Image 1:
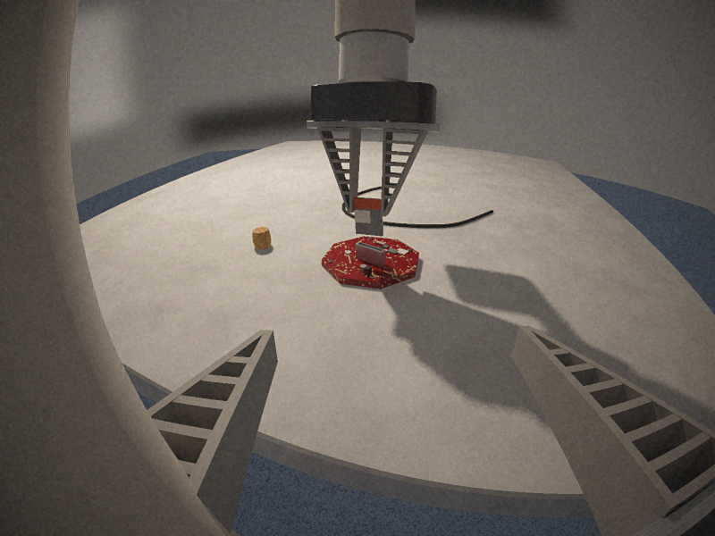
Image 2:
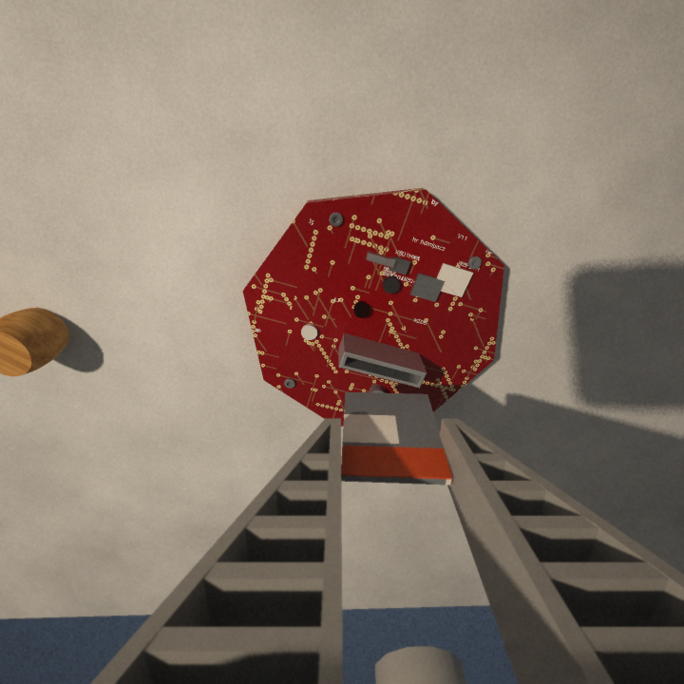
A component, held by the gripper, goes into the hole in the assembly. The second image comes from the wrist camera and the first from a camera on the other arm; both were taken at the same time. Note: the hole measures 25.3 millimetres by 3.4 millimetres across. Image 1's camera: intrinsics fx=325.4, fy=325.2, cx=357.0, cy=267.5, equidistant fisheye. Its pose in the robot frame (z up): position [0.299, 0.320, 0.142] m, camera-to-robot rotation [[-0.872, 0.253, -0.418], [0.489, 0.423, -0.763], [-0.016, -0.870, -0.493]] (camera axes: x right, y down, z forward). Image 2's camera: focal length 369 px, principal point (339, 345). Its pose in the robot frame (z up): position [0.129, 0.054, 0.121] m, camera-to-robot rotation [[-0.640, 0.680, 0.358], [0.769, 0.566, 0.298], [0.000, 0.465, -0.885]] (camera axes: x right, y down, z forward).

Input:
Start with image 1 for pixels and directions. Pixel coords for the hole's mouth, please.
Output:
(370, 246)

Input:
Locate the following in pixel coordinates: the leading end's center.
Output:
(369, 234)

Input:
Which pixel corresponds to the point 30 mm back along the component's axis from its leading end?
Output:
(368, 200)

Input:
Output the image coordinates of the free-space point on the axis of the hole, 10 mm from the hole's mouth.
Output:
(370, 236)

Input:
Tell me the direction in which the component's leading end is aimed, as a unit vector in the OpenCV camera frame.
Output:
[0.05, 0.88, 0.47]

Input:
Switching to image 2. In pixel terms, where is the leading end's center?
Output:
(386, 395)

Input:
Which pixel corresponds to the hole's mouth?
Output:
(383, 370)

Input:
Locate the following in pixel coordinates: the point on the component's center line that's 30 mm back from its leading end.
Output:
(395, 473)

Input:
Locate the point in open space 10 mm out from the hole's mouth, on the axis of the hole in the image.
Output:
(386, 388)

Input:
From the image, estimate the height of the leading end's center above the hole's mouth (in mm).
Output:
12 mm

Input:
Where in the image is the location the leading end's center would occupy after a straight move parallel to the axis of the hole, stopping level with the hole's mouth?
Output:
(381, 374)

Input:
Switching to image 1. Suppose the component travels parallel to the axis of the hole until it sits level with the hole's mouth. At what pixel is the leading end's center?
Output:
(369, 247)

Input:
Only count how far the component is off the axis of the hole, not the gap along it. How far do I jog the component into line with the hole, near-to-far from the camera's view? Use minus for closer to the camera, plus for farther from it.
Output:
+1 mm

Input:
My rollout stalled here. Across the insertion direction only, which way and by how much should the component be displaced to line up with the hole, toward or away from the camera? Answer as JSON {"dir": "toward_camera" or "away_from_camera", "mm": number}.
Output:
{"dir": "away_from_camera", "mm": 1}

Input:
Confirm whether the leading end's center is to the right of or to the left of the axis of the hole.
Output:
Left

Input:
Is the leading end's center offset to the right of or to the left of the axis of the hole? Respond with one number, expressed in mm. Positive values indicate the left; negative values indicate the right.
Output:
1

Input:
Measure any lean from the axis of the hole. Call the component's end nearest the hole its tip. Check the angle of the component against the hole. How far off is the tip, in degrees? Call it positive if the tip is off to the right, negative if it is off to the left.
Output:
+2°

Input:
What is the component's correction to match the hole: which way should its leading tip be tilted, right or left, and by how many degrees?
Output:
Left, 2 degrees

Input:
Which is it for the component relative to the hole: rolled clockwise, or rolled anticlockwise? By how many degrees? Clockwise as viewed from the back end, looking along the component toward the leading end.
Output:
Anticlockwise, 17 degrees

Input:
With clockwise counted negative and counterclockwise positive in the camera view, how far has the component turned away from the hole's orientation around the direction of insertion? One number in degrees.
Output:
+17°
